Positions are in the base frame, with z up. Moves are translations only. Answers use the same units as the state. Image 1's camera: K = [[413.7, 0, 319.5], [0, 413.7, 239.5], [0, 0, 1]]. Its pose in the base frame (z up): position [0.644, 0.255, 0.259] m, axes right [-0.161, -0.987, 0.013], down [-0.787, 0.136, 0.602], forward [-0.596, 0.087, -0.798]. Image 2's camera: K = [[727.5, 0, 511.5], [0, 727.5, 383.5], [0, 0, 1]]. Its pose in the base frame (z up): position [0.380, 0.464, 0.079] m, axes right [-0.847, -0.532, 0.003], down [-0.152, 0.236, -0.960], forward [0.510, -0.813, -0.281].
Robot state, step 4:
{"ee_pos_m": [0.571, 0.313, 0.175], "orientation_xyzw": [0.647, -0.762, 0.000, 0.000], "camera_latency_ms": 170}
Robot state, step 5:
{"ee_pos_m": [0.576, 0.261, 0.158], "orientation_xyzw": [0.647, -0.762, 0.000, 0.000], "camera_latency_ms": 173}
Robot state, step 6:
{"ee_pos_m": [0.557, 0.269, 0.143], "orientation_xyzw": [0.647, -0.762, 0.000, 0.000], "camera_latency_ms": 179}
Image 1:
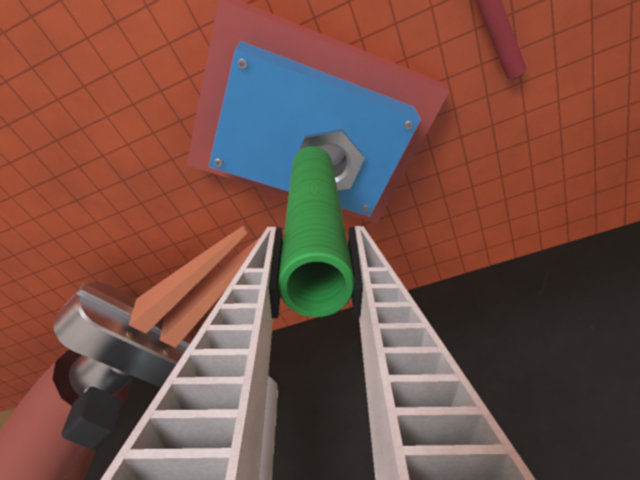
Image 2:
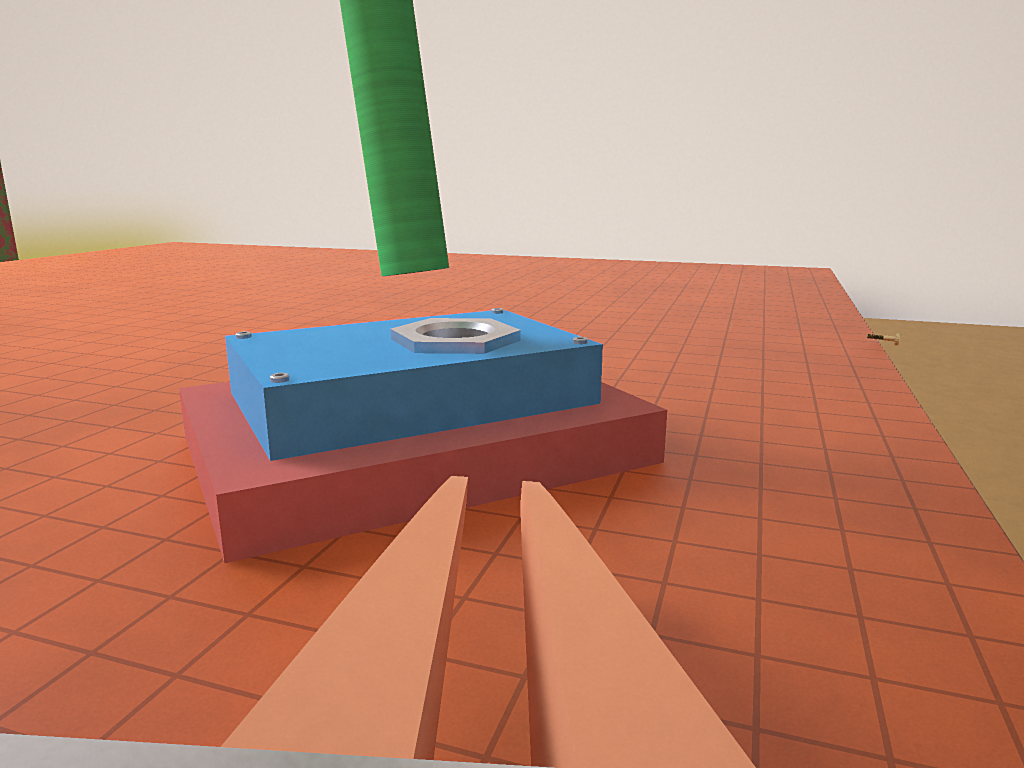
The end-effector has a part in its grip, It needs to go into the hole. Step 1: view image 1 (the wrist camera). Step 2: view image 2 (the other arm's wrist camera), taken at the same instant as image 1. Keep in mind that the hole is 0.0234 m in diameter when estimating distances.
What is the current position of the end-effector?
[0.557, 0.269, 0.143]
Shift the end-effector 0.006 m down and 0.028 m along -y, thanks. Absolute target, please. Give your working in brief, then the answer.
Now at [0.557, 0.269, 0.143]
Move by [0.000, -0.028, -0.006]
x: 0.557 + 0.000 = 0.557
y: 0.269 - 0.028 = 0.241
z: 0.143 - 0.006 = 0.137
So: [0.557, 0.241, 0.137]
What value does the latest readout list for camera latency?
179 ms
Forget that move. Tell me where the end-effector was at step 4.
[0.571, 0.313, 0.175]
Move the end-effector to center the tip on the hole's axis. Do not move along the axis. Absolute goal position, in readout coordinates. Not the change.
[0.547, 0.261, 0.143]
